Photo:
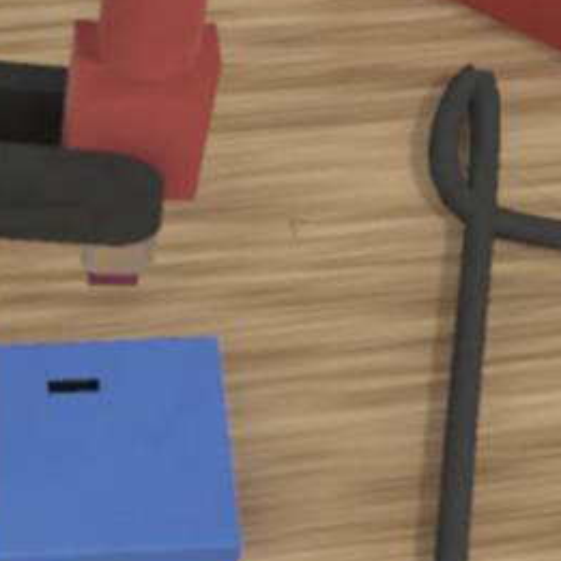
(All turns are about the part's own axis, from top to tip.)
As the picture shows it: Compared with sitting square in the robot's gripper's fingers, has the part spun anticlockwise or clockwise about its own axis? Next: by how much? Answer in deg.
8° anticlockwise
